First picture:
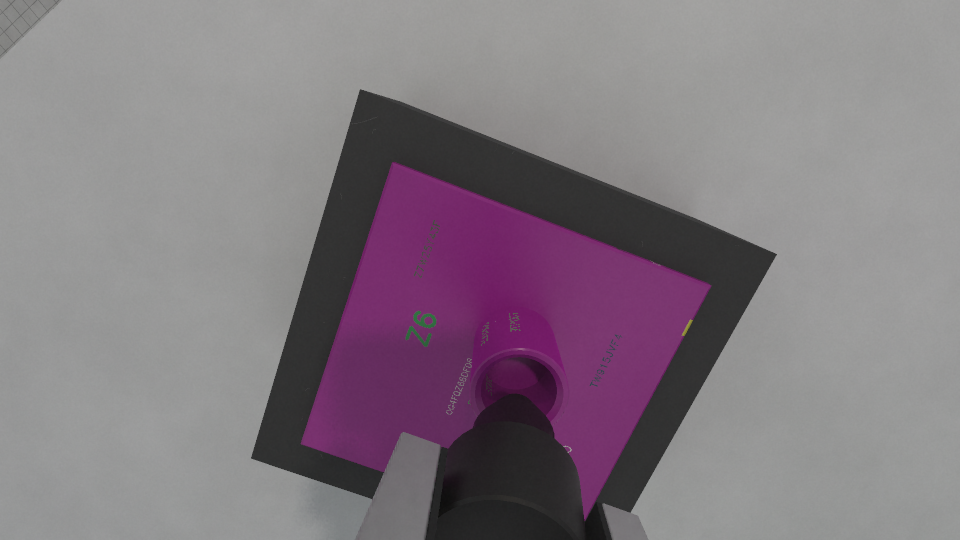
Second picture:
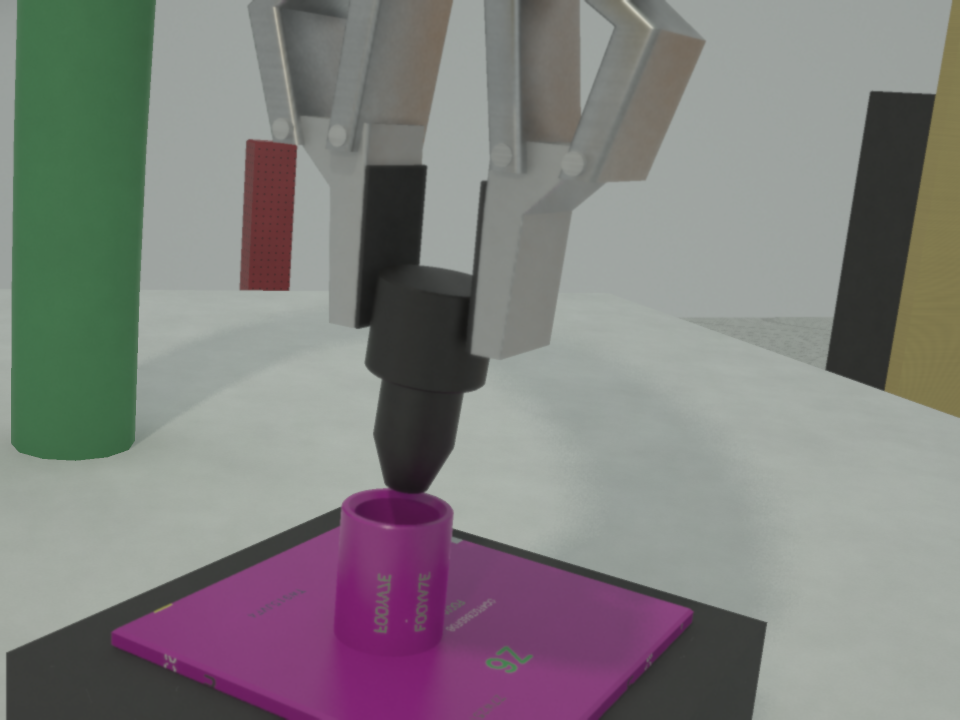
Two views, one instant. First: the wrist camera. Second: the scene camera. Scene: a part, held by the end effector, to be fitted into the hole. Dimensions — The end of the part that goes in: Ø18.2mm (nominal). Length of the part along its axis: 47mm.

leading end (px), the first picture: (515,412)
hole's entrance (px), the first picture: (519,394)
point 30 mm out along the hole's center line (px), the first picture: (526,475)
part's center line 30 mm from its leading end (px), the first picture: (507,496)
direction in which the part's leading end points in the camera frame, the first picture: [0.12, -0.23, 0.97]
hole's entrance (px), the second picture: (398,506)
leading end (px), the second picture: (406,484)
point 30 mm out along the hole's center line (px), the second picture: (408,376)
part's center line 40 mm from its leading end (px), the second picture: (435,312)
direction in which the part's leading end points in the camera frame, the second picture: [-0.17, 0.95, 0.27]
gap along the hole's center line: 0.5 cm
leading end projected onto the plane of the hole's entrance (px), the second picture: (404,504)
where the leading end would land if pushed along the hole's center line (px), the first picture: (514,402)

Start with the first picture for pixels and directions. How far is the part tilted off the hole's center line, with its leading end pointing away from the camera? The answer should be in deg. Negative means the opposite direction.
2.6

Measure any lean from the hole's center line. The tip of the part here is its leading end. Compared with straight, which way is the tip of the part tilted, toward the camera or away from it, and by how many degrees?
Away from the camera, 2.6°

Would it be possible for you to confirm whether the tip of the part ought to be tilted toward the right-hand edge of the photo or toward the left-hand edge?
It ought to be tilted toward the left-hand edge.

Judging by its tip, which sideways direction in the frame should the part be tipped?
Left

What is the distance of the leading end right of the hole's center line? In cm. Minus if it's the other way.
-0.1

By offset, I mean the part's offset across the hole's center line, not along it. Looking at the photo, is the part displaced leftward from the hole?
Yes

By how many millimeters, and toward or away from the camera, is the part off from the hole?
2 mm away from the camera.

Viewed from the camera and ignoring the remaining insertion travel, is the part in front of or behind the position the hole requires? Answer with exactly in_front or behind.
behind

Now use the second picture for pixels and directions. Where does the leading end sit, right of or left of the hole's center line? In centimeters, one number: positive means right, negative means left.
0.1
